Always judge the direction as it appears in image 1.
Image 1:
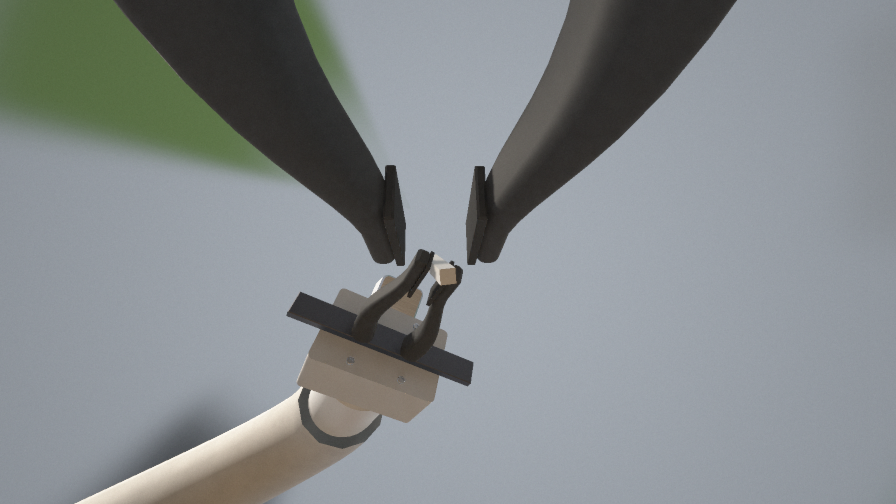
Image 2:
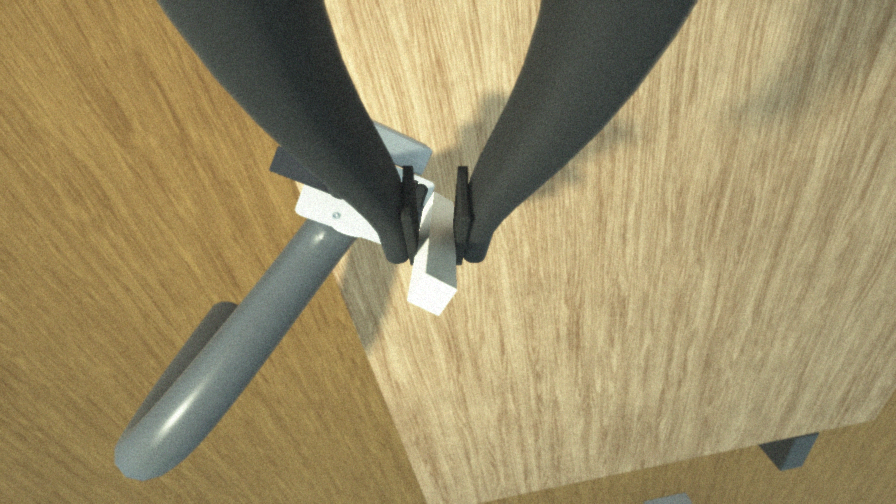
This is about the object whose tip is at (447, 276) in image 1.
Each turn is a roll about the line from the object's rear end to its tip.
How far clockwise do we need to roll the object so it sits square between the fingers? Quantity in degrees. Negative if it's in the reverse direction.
31
